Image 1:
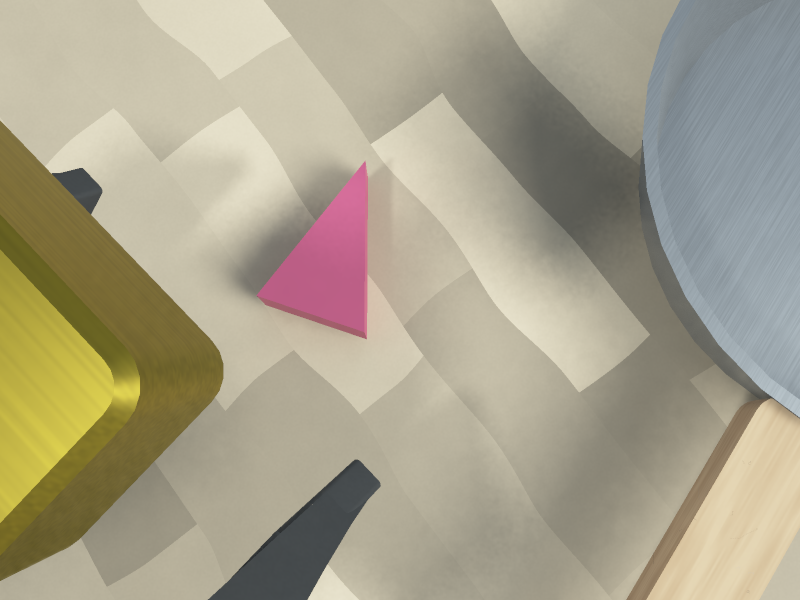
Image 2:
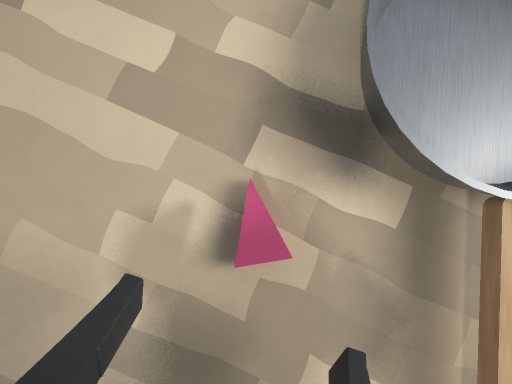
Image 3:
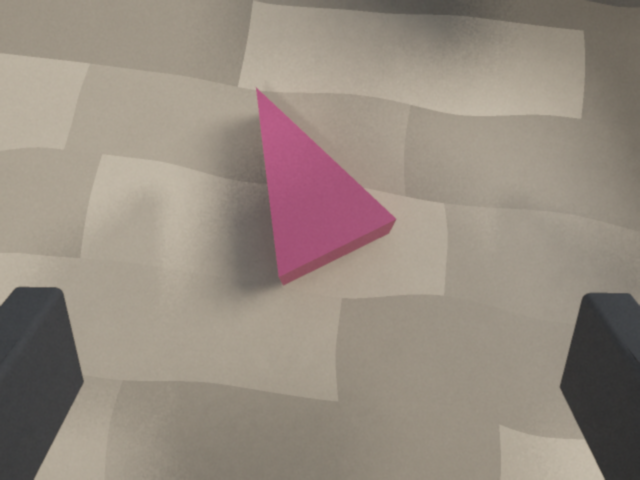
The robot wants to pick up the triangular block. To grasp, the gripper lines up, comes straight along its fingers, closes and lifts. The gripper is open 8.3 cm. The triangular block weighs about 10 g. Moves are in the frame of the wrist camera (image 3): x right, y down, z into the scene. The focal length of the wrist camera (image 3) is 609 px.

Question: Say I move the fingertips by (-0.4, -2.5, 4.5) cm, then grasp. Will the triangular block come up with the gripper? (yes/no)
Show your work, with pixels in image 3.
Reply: Open fingertips: (133, 204) and (477, 208)
Their height above the table: 1.4 cm
Way in: clear.
The fingers overlap it by 1.0 cm from their tips.
Width at the pads: 2.9 cm
Once gripped, the pads press on it head-on.
Weight: about 10 g
Center of mass: (310, 200)
The pads can hold that.
Answer: yes
